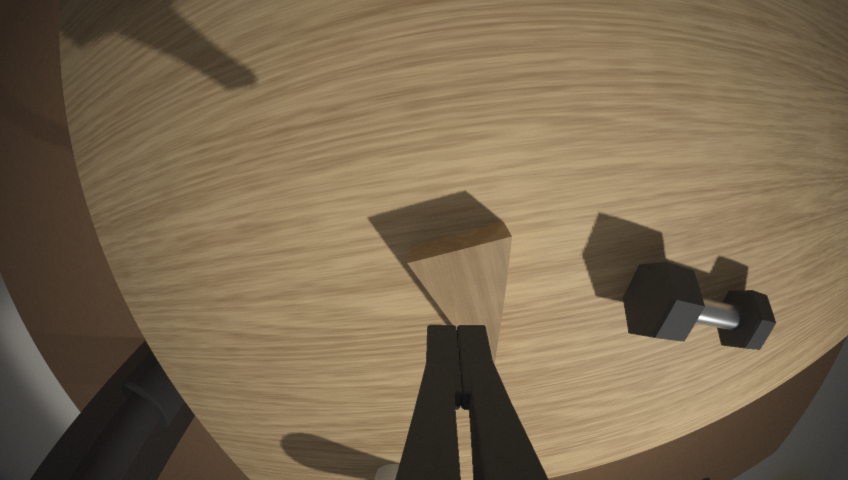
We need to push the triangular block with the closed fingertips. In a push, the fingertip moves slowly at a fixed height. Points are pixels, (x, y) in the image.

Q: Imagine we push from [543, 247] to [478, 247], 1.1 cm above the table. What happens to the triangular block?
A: It slides, and turns counterclockwise by about 30° (seen from above).
